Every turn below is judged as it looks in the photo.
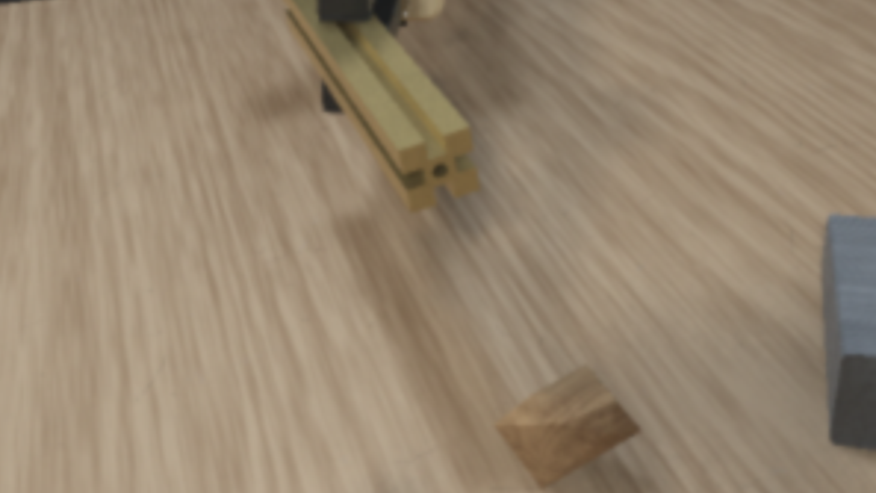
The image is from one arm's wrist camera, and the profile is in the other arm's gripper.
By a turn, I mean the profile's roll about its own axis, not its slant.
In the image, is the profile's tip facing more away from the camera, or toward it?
Toward

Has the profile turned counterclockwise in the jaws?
Yes

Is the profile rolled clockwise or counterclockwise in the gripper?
Counterclockwise
